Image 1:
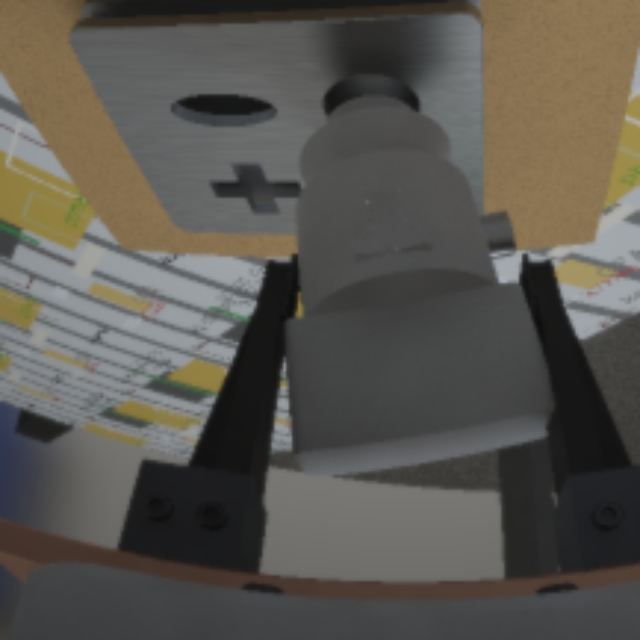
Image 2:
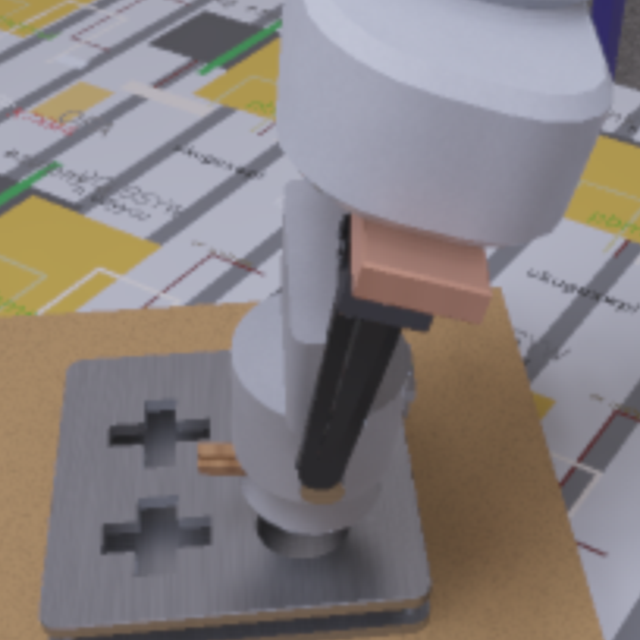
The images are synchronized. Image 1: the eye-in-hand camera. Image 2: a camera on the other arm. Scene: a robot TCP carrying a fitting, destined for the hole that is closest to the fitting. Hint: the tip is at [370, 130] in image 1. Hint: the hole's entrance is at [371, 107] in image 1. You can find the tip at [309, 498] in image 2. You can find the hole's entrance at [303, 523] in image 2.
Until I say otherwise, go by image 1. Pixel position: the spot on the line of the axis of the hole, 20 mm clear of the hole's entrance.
[368, 172]

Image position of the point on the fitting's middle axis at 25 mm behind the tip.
[384, 211]

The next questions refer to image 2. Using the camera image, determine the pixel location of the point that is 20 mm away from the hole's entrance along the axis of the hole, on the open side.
[298, 466]

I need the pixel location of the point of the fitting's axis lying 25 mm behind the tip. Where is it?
[314, 436]

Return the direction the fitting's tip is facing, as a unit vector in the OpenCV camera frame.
[-0.13, 0.51, 0.85]

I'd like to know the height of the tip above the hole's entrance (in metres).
0.0090

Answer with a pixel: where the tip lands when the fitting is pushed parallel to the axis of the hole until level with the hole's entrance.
[311, 523]

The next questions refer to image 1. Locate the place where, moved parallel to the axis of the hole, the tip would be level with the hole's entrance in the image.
[371, 102]

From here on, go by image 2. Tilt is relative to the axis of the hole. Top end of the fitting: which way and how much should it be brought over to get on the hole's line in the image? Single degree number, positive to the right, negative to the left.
-5°

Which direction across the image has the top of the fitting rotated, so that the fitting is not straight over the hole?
Right

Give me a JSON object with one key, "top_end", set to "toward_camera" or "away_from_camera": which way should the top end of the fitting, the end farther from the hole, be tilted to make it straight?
{"top_end": "away_from_camera"}

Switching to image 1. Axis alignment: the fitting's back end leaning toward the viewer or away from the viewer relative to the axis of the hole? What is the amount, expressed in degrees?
7° toward
